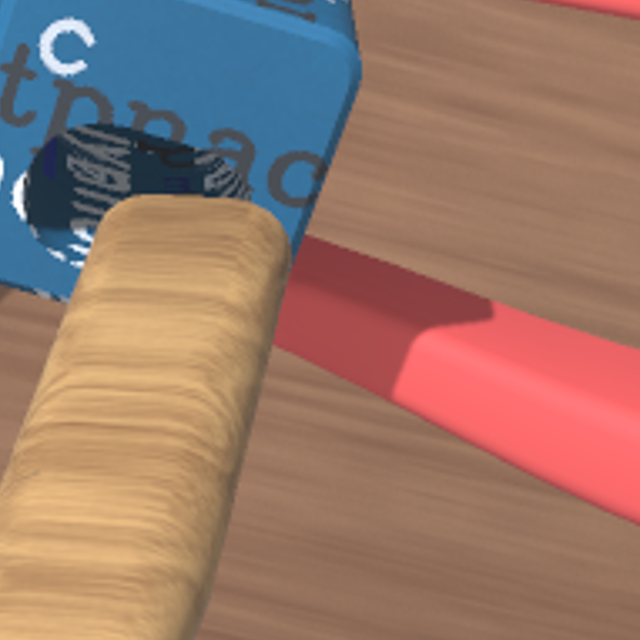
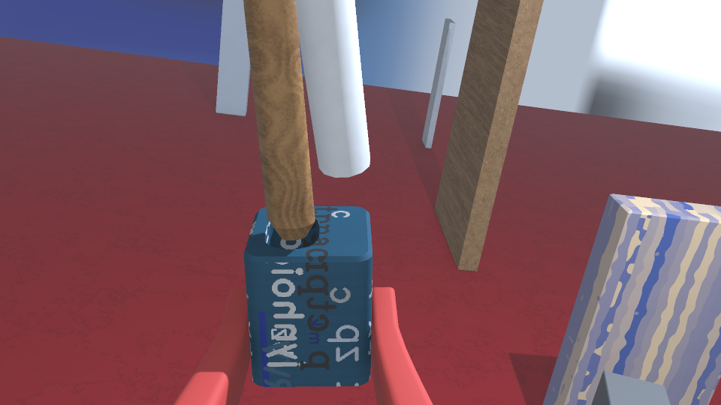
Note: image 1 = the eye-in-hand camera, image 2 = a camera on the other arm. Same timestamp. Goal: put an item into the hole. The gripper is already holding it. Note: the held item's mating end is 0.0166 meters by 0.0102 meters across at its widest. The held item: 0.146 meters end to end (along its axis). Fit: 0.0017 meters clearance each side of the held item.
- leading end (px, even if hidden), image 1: [199, 231]
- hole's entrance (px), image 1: [137, 207]
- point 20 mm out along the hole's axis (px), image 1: [136, 311]
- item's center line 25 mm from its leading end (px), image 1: [155, 371]
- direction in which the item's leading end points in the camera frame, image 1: [0.15, -0.48, 0.87]
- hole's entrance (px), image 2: [292, 230]
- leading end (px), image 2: [292, 233]
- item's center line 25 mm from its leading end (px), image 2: [282, 133]
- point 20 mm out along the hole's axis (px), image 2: [289, 156]
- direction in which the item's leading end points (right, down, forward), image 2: [0.06, 0.96, 0.28]
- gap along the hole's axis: 1.9 mm
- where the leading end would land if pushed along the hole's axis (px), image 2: [292, 240]
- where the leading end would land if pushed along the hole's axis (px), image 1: [199, 221]
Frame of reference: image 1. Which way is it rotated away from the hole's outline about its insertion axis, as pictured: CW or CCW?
CCW
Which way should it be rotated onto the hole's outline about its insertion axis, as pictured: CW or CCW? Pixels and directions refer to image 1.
CW
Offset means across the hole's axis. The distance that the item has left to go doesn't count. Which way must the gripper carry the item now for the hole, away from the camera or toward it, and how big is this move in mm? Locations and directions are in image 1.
Toward the camera, 1.4 mm.
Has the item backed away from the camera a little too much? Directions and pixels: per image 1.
Yes
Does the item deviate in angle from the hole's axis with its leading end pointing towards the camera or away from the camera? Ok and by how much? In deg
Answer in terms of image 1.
1° towards
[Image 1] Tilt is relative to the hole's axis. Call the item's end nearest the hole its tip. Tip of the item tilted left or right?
Right
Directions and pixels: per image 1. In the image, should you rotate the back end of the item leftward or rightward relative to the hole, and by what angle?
Rightward, 8°
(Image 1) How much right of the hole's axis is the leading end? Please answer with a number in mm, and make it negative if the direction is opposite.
+5.2
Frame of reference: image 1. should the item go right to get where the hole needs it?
no
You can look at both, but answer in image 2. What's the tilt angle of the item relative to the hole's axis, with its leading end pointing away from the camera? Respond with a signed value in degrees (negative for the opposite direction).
-8
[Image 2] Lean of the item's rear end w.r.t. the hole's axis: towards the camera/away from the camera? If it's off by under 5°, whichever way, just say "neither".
away
